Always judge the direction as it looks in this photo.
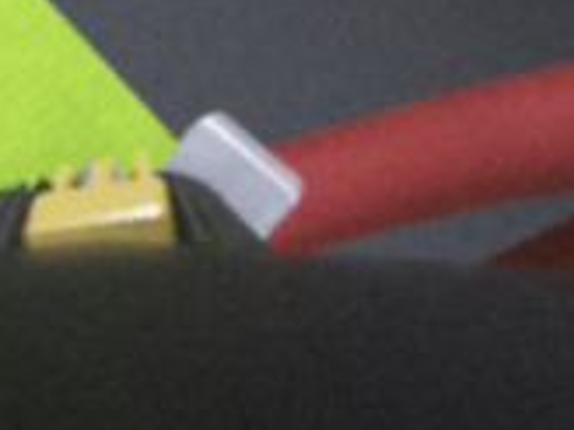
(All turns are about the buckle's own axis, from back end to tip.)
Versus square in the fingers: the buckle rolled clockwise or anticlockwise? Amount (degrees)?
8.4° anticlockwise
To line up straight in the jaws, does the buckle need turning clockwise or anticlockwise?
clockwise
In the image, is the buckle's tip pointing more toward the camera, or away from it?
away
